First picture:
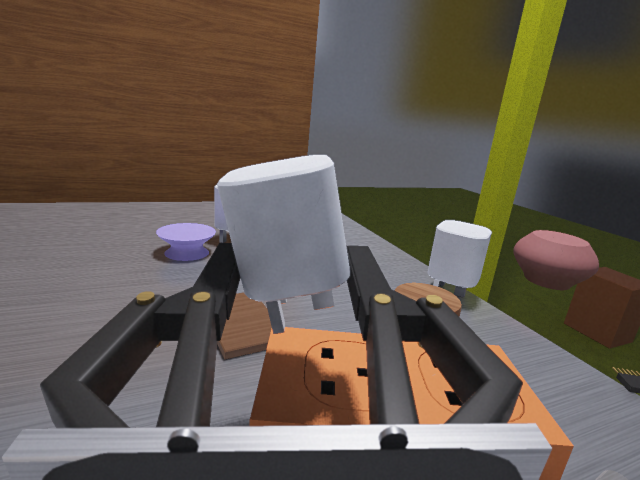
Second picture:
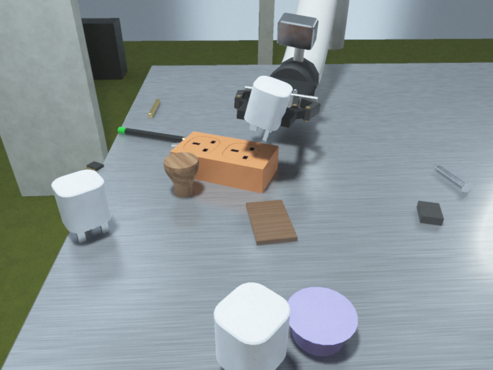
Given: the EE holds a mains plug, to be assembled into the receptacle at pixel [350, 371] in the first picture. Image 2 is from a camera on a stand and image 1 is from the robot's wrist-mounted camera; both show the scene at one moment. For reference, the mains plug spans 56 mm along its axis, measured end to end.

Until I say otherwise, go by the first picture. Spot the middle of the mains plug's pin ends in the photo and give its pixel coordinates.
(304, 310)
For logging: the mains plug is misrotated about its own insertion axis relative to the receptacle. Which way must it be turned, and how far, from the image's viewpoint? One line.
clockwise 4 degrees
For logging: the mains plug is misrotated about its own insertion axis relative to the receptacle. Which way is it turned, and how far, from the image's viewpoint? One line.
counterclockwise 4 degrees
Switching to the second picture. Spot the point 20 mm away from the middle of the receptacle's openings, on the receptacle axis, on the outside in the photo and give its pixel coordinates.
(240, 135)
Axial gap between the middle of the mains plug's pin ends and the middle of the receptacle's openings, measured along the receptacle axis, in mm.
27 mm
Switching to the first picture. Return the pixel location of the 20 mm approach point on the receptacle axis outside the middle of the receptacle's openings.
(356, 329)
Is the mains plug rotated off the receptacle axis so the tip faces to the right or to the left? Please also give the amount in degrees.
Right, 15°
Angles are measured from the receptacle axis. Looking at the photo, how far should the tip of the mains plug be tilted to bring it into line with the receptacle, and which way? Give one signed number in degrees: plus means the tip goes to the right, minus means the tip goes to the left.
-15°
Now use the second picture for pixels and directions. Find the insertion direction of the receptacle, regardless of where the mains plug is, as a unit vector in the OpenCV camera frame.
[-0.01, 0.84, 0.53]
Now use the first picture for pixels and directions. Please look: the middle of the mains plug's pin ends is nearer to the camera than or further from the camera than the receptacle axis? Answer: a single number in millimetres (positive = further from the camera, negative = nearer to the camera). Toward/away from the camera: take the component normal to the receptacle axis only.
-3
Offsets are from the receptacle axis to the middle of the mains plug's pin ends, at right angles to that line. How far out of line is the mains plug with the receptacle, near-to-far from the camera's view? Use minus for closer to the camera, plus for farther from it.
-3 mm
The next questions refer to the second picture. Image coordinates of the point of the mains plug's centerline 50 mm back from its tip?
(272, 90)
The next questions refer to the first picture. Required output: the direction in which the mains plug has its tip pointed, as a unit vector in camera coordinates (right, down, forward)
[0.16, 0.93, 0.32]
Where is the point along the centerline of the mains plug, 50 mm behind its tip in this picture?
(279, 183)
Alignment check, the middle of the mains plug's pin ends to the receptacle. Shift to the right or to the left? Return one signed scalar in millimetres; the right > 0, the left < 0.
21
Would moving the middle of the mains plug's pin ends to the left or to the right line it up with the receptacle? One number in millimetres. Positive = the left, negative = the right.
-21
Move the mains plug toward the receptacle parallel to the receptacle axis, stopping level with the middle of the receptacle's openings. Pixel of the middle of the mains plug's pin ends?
(299, 368)
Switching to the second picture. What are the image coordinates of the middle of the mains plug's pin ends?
(259, 132)
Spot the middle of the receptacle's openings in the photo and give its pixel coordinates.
(240, 151)
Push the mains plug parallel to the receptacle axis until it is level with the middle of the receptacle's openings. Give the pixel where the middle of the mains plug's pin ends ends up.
(258, 154)
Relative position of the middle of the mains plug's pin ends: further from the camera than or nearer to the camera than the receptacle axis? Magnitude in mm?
Nearer, 6 mm
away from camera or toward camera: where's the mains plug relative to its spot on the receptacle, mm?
toward camera, 6 mm
